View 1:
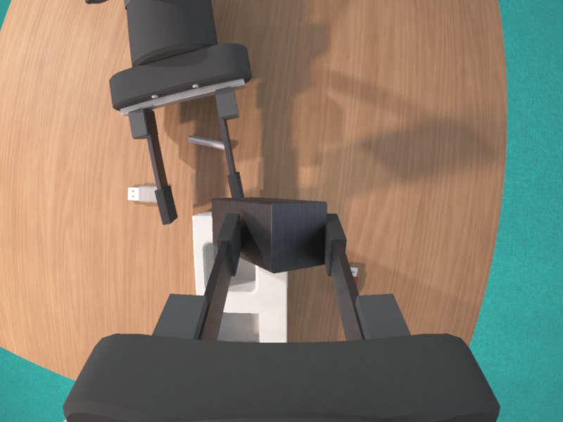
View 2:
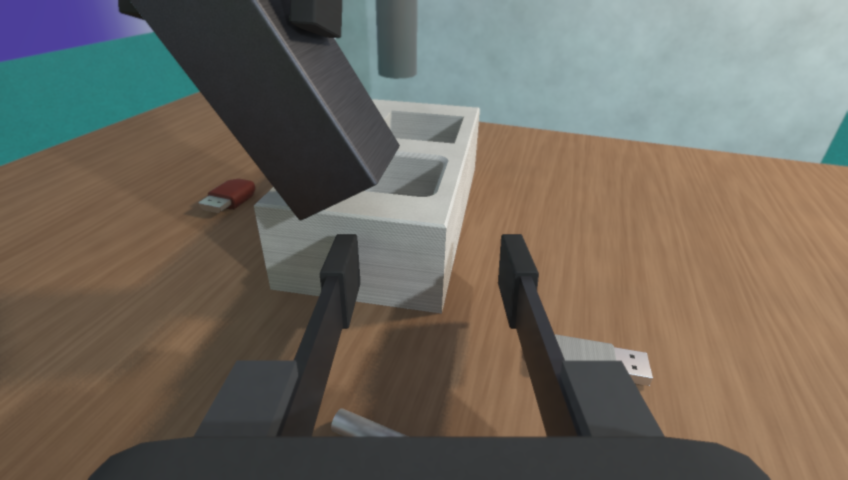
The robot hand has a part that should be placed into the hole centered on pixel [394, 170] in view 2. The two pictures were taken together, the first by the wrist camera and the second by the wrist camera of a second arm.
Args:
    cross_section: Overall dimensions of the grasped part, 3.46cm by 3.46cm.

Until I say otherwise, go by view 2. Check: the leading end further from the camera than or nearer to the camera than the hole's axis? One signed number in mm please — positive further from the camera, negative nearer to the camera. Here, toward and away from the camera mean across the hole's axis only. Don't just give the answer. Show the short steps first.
View 2: leading end at [352, 182], hole at [394, 170]
View 1: leading end at [233, 220], hole at [230, 268]
Let g be the gap along the axis, d the offset away from view 2's camera, and s the offset to the right in view 2
s ≈ -17.3 mm
In view 2 it looks -4.1 mm out along the axis: 0.91 g + 0.42 d + 0.02 s = -4.1
In view 1 it looks -16.0 mm across the axis (right is positive): 0.74 d - 0.67 s = -16.0
Solving: g = 13.1 mm, d = -37.3 mm
Answer: -37.3
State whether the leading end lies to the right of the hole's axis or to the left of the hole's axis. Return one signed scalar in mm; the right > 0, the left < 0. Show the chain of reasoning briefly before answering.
Leading end at [352, 182], hole at [394, 170]
Gap along the axis ≈ 13.0 mm
Pushed straight in, it lands at [354, 212]
Its miss has a component of 41.5 px to the left
Scale that way ≈ 2.4 px/mm
Offset = 41.5 / 2.4 = 17.3 mm
Answer: -17.3
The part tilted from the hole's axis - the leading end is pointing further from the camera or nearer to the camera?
nearer
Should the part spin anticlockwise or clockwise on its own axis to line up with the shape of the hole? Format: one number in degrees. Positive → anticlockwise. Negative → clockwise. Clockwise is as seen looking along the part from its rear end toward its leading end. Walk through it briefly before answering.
Across its leading end, its midline runs from [316, 199] to [390, 163]
Matched to the hole, that would run from [316, 199] to [390, 163]
So it's rolled about 0°
Answer: 0
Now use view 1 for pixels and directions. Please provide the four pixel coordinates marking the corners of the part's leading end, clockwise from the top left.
[211, 198], [254, 196], [254, 241], [212, 245]
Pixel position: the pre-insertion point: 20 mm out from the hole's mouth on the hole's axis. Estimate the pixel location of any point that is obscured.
[226, 275]
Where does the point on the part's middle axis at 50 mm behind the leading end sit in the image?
[266, 228]
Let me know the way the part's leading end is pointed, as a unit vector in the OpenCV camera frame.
[-0.52, -0.06, 0.85]
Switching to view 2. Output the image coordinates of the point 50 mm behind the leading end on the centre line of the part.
[266, 56]
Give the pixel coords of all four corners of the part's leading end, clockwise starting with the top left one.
[332, 179], [401, 144], [377, 185], [298, 222]
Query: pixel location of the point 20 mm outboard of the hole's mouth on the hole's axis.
[393, 128]
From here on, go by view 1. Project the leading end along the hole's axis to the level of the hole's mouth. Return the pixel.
[236, 218]
